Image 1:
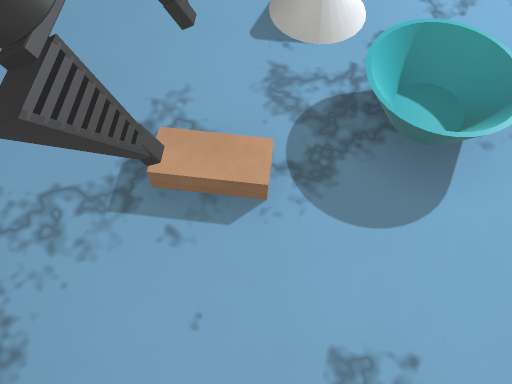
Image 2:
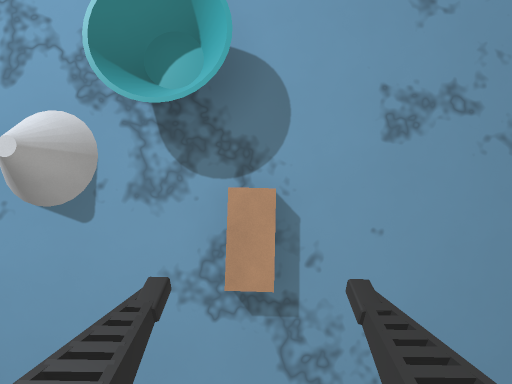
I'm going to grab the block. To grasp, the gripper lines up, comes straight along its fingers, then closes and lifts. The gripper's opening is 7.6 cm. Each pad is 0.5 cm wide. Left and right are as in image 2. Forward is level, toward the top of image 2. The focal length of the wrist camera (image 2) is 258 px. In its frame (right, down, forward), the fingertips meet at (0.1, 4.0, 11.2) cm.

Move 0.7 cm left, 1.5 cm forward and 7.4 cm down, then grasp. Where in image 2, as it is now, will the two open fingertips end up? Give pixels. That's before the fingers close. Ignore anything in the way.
(196, 235) and (301, 236)

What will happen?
It's held firmly, and lifts cleanly.

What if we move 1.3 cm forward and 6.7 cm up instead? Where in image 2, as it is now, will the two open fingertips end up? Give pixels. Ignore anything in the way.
(47, 310) and (471, 316)

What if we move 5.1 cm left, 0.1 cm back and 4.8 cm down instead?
(115, 263) and (237, 264)

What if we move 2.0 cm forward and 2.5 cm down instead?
(187, 233) and (329, 234)

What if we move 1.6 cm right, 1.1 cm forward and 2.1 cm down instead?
(216, 249) and (363, 251)
